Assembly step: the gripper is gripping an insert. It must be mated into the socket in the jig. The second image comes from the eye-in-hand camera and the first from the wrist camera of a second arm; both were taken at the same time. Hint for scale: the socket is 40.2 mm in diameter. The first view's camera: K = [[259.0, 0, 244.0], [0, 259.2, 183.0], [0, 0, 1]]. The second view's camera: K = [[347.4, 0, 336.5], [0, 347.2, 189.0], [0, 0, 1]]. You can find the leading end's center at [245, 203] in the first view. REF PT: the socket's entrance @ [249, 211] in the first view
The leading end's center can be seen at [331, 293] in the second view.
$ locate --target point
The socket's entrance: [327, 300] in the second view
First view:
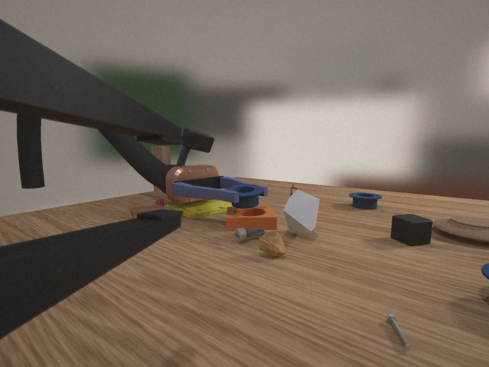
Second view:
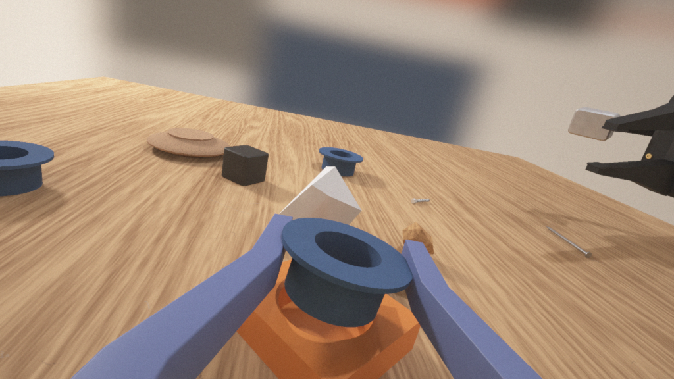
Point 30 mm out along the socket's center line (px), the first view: [249, 189]
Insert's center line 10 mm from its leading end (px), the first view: [245, 196]
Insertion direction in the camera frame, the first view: [0.00, 0.99, 0.15]
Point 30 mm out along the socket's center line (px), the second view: [343, 236]
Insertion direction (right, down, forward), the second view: [-0.21, 0.92, 0.32]
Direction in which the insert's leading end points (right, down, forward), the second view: [-0.32, 0.92, 0.24]
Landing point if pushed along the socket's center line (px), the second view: [326, 314]
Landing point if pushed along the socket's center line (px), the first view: [245, 210]

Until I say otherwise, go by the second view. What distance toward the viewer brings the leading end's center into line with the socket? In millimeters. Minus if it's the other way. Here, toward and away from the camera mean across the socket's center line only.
-8.5

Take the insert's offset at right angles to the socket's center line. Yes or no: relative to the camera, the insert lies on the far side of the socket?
No

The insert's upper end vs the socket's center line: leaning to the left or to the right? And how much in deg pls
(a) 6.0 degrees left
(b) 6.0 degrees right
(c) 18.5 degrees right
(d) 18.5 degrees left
b

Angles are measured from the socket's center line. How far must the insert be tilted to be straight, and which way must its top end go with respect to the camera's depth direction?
5.0 degrees, top end toward the camera

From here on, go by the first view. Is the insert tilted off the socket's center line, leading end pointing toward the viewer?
No

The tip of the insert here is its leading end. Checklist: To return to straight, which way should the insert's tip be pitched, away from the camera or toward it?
The tip should be pitched 7.7° toward the camera.
